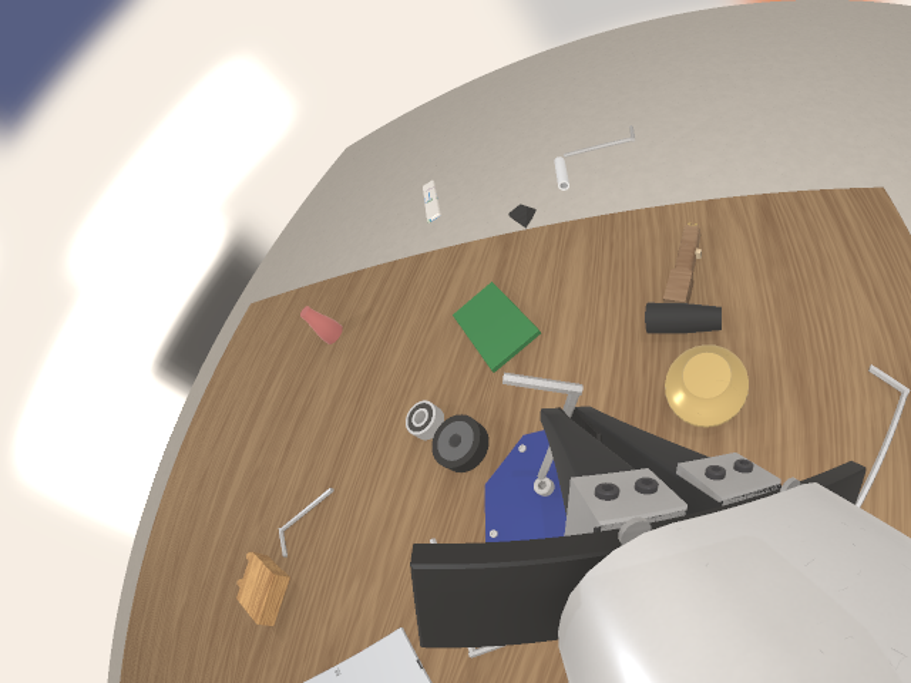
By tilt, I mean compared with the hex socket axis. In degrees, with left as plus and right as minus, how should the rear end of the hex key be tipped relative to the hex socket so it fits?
+31°
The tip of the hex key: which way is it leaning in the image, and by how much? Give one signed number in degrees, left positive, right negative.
31°
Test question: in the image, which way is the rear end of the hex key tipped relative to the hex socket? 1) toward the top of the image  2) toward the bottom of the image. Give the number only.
1
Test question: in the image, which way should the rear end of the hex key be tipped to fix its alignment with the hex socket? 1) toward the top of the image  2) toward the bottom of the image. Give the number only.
2
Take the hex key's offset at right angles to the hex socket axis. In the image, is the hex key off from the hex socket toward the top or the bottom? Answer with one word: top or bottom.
top
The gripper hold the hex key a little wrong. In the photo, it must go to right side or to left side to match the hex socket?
Left side
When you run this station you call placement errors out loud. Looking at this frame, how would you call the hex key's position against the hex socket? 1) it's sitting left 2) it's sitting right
2
